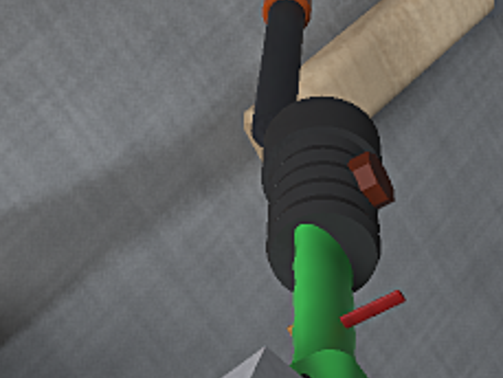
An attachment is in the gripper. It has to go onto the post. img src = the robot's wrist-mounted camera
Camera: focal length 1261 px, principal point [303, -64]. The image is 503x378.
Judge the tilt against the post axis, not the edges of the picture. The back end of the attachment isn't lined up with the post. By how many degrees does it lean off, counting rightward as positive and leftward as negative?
+2°
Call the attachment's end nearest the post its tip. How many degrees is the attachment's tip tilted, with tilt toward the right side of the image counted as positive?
-2°
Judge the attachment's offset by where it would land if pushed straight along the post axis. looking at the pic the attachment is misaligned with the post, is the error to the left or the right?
to the right
